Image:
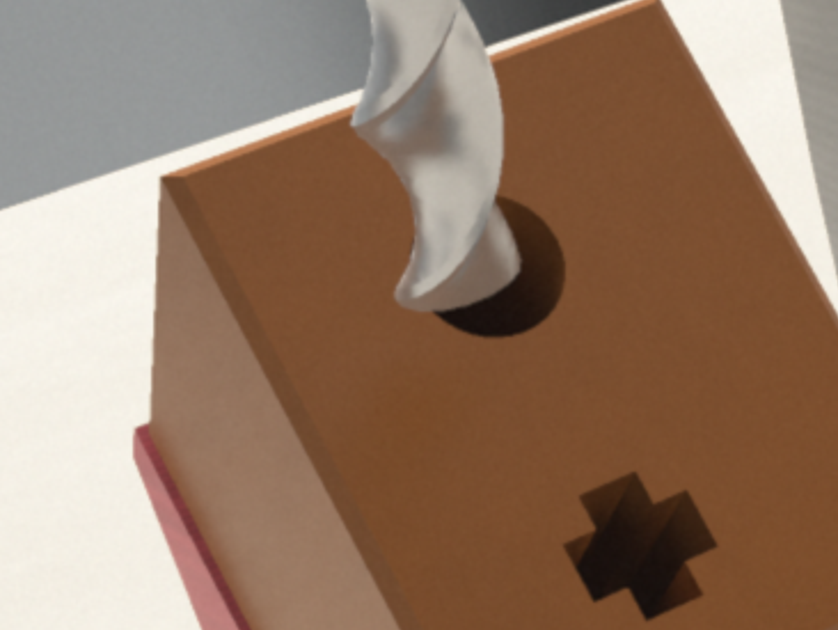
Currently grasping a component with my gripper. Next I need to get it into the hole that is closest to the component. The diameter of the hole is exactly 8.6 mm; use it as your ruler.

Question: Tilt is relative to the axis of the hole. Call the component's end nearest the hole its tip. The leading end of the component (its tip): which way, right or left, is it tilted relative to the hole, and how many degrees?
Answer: Right, 12°

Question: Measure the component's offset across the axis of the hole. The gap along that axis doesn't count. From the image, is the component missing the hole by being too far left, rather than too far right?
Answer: Yes

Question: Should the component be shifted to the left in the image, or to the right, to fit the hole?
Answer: It should be shifted to the right.

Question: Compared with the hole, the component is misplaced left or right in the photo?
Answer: Left

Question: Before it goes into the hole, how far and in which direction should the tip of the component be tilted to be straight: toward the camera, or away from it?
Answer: 4° toward the camera

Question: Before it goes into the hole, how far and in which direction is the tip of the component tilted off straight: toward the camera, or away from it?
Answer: 4° away from the camera

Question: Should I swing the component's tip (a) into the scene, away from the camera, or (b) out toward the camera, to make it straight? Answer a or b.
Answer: b

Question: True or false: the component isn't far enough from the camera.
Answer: True

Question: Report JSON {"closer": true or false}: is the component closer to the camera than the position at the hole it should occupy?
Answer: {"closer": true}
